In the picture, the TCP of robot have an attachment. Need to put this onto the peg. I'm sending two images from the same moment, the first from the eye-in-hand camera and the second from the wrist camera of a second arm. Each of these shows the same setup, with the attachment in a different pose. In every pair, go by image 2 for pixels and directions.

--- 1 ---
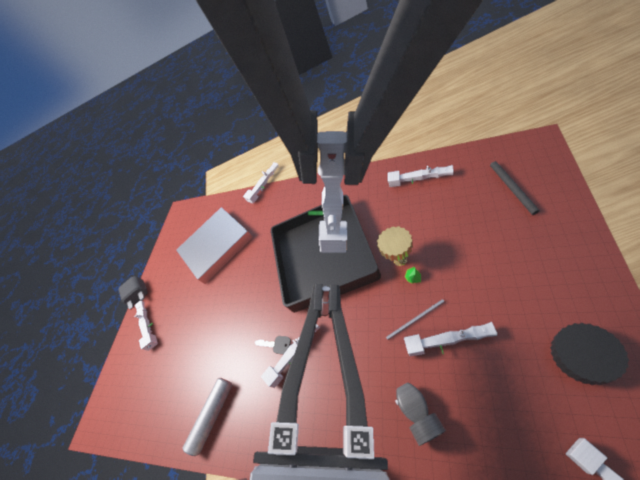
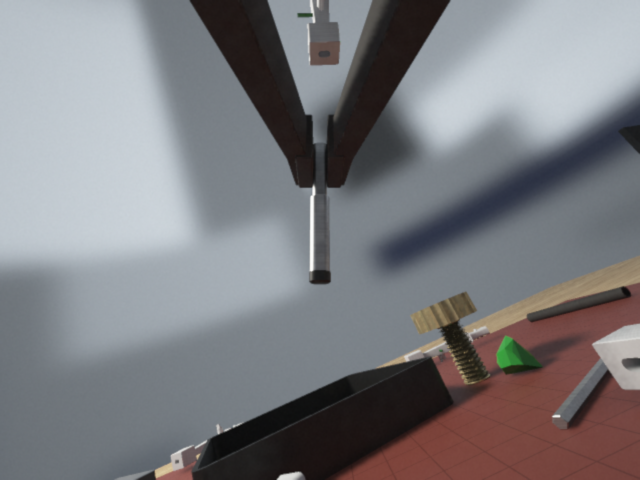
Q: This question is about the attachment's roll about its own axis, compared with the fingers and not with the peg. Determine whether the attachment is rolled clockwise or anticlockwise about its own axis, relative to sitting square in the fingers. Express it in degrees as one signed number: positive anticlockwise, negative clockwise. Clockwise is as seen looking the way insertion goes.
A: 0

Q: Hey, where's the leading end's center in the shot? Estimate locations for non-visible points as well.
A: (324, 54)

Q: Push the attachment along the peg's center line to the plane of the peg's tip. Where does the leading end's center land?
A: (325, 151)

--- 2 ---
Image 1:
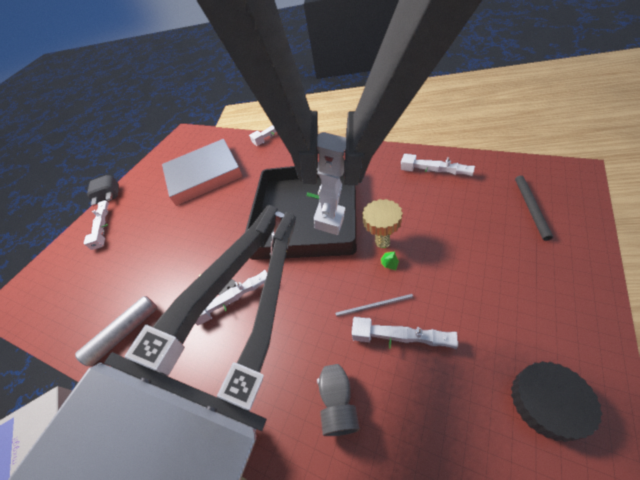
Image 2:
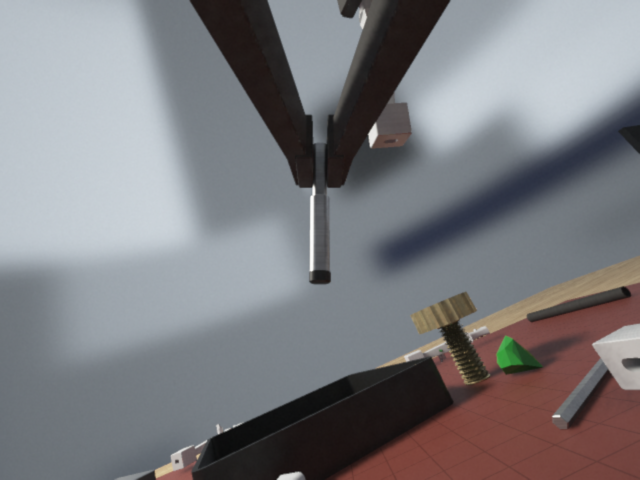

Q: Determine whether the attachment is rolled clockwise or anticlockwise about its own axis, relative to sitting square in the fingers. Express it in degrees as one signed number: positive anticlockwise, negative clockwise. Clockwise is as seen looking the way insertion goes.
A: -16

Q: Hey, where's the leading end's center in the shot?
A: (390, 141)

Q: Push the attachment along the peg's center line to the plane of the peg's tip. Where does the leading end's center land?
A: (391, 151)
